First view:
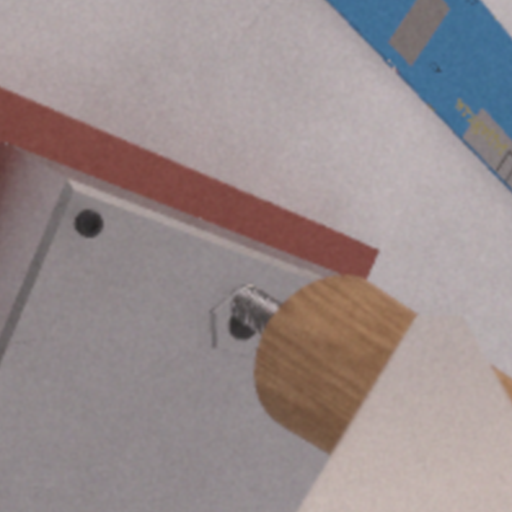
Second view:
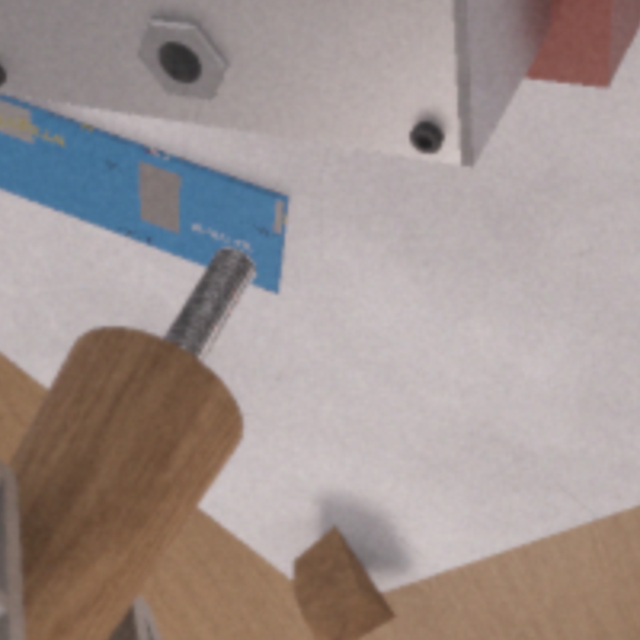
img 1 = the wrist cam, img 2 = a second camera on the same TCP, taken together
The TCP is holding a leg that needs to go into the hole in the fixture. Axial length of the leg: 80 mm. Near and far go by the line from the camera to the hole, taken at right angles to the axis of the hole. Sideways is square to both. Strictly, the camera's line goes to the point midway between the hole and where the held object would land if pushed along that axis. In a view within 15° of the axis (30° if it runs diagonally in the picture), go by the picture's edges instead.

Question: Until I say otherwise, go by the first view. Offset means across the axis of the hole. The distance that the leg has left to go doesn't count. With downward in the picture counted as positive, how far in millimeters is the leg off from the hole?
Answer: -3.0 mm
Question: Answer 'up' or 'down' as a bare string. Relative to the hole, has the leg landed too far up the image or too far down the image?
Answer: up
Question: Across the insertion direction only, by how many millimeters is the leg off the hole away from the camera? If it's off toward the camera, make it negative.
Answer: -21.9 mm
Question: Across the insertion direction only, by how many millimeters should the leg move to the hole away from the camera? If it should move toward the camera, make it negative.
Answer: +21.9 mm
